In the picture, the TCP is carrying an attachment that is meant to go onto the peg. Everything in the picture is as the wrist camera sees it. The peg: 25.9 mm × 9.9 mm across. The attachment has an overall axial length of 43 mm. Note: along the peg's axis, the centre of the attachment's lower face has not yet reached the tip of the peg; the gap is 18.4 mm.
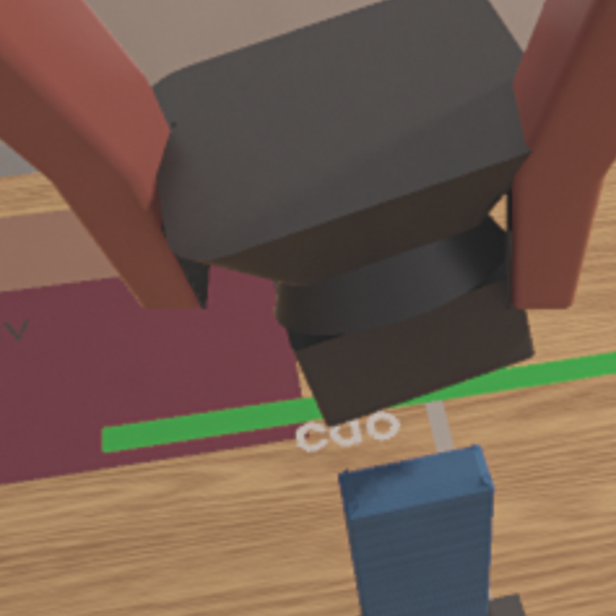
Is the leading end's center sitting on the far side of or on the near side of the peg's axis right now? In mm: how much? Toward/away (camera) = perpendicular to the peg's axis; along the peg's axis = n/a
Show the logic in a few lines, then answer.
Leading end at (418, 357), peg at (415, 474)
Gap along the axis ≈ 18.4 mm
Pushed straight on, it lands at (421, 428)
Its miss has a component of 45.5 px to the far side
Scale that way ≈ 4.63 px/mm
Offset = 45.5 / 4.63 = 9.8 mm
Final answer: 9.8 mm to the far side
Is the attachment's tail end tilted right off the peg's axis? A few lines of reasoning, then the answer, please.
Leading end at (418, 357)
30 mm back along its center line: (366, 194)
If it were straight, that would be at (411, 206)
The difference has a component of 45.3 px left
At about 7.31 px/mm, that's 45.3 / 7.31 = 6.2 mm
Its tail end leans asin(6.2 / 30) = 12° that way, so its leading end points right
Final answer: No
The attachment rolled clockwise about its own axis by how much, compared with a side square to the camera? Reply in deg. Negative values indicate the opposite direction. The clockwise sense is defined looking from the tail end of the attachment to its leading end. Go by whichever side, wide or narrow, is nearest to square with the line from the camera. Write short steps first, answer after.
Across its leading end, its midline runs from (316, 392) to (520, 321)
Square to the camera, that would run from (315, 390) to (521, 324)
So it's rolled about 2° counterclockwise
Final answer: -2
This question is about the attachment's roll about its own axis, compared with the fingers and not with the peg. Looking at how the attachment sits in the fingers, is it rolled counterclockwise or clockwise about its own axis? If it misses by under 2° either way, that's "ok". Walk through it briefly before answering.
Across its leading end, its midline runs from (316, 392) to (520, 321)
Square in the fingers, that would run from (315, 371) to (525, 342)
So it's rolled about 17° counterclockwise
Final answer: Counterclockwise
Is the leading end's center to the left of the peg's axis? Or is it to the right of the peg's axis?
Right
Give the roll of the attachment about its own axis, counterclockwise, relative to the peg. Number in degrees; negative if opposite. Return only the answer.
+1
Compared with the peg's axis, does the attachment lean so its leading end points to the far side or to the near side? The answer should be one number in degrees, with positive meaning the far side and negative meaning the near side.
-7
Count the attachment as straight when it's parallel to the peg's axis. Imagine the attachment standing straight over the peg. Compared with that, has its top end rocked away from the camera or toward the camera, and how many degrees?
Away from the camera, 7 degrees.
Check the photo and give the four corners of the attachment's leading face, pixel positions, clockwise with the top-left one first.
(306, 356), (503, 288), (537, 357), (327, 431)
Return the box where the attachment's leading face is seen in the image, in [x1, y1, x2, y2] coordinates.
[306, 288, 537, 431]
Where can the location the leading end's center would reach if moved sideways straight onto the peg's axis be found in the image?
(411, 405)
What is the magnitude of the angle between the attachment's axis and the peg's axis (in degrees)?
14
